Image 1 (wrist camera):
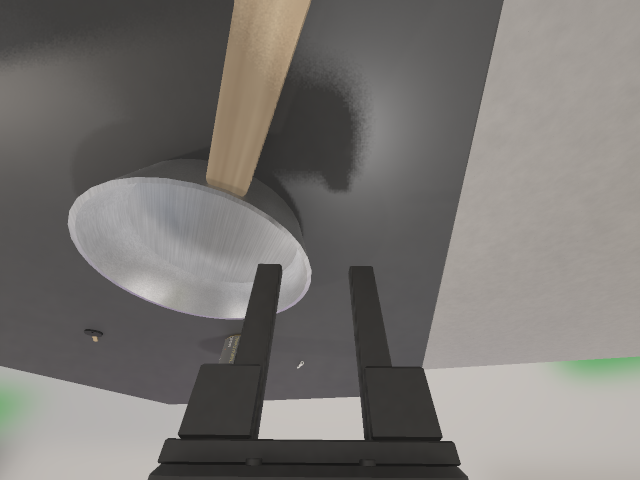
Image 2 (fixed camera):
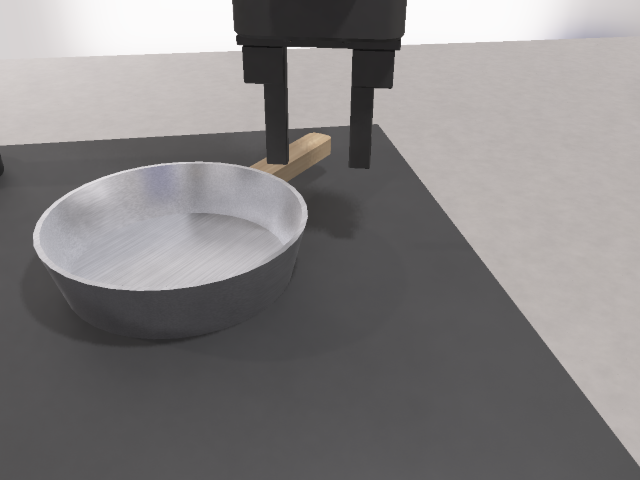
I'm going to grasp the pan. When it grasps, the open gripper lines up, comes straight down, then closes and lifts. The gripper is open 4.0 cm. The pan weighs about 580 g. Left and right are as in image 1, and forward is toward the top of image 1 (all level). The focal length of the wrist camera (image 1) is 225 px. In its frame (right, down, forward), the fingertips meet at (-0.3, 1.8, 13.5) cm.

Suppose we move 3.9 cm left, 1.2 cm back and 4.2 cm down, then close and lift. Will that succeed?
No

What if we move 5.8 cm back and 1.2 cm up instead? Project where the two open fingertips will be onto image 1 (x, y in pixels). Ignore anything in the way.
(289, 327) and (342, 328)

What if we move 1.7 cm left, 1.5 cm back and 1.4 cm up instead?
(254, 302) and (321, 304)

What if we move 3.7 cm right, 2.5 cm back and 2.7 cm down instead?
(338, 260) and (391, 261)
